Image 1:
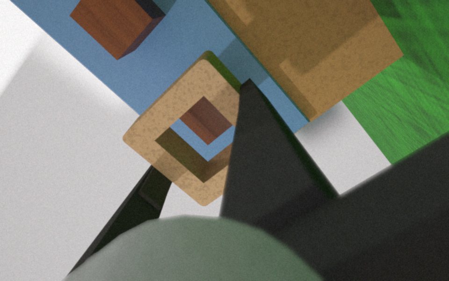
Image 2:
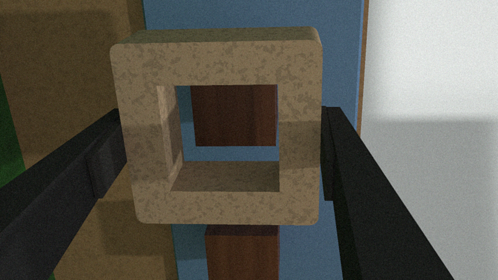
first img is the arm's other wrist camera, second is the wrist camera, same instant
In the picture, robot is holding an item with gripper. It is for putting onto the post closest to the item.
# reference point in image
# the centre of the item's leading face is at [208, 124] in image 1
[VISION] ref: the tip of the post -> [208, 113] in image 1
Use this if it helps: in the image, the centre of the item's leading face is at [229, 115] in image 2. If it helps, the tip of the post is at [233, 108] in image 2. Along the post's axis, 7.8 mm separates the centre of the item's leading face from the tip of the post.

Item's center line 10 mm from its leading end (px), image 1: [205, 137]
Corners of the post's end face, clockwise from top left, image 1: [172, 111], [208, 77], [244, 115], [207, 145]
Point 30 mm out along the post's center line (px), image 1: [197, 154]
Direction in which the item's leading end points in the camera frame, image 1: [0.05, -0.47, 0.88]
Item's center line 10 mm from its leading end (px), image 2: [223, 133]
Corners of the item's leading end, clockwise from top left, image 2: [132, 29], [318, 25], [314, 191], [155, 190]
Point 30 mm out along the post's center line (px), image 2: [213, 167]
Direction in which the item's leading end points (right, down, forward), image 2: [0.07, -0.40, 0.91]
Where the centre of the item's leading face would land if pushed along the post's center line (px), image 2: [233, 103]
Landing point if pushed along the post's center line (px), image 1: [210, 116]

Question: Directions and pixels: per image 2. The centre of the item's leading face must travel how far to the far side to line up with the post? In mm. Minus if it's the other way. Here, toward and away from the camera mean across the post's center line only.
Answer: 1.1

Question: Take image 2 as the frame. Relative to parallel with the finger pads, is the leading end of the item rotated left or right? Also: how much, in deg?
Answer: 0°

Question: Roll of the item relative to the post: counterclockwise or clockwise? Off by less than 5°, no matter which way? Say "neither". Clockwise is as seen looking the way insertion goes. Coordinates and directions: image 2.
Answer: neither

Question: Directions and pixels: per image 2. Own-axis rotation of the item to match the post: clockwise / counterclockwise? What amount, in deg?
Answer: 0°

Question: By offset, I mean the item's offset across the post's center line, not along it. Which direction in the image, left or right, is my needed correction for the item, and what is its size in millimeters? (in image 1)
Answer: Left, 0.9 mm
